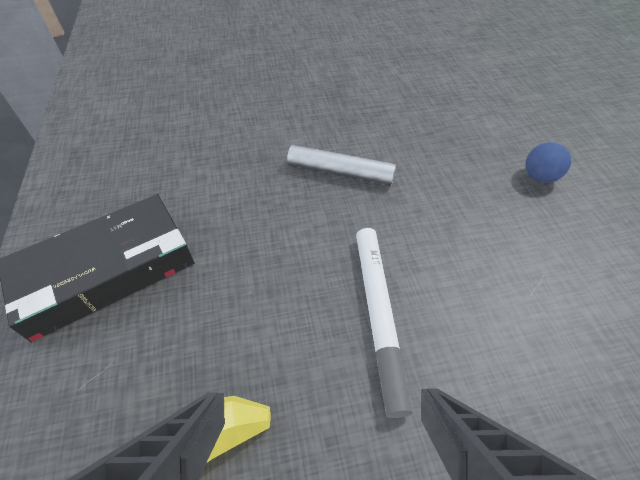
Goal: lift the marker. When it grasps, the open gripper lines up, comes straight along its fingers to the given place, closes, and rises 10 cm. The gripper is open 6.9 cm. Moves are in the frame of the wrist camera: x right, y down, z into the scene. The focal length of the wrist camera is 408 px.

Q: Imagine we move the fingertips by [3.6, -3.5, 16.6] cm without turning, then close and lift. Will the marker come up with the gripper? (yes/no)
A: yes

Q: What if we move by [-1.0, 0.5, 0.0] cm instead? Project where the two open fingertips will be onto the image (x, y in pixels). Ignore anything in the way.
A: [195, 422] and [391, 418]

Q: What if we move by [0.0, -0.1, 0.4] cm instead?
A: [226, 399] and [416, 396]

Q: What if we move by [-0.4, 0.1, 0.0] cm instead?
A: [214, 410] and [410, 406]

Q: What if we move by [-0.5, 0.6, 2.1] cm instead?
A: [225, 403] and [396, 400]
